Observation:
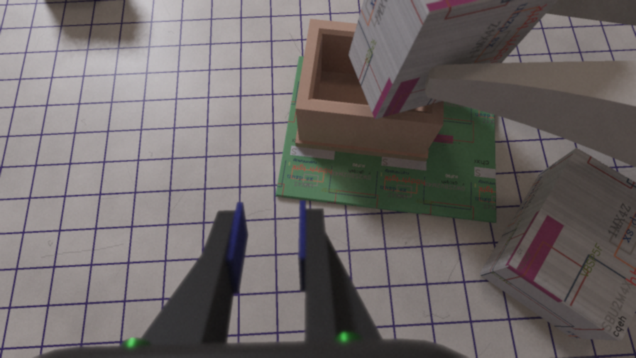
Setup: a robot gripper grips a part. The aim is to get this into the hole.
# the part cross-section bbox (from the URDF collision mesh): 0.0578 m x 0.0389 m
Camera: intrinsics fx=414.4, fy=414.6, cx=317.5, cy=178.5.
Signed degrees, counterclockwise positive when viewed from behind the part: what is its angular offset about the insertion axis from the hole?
+26
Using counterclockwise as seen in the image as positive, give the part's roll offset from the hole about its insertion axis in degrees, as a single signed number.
26
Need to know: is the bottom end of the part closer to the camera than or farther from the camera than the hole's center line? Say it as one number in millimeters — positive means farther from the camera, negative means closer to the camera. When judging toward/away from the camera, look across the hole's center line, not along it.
-0.8
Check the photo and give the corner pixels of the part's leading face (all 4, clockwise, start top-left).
[349, 56], [445, 33], [473, 91], [375, 118]
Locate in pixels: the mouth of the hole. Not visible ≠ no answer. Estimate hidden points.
[373, 69]
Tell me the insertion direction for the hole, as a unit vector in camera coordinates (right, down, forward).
[0.00, 0.33, 0.94]
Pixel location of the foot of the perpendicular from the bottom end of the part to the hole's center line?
[374, 63]
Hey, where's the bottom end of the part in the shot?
[411, 74]
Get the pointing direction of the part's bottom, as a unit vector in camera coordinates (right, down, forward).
[-0.09, 0.31, 0.95]
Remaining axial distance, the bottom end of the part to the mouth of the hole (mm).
5.4 mm
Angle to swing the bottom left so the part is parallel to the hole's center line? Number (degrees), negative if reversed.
-6
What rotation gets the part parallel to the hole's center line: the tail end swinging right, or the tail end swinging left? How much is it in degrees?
Left, 6°
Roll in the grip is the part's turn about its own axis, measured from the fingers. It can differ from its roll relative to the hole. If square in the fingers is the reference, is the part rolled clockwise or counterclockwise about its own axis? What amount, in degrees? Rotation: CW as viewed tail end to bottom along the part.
Counterclockwise, 26°
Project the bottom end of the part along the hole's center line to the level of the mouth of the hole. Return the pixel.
[409, 79]
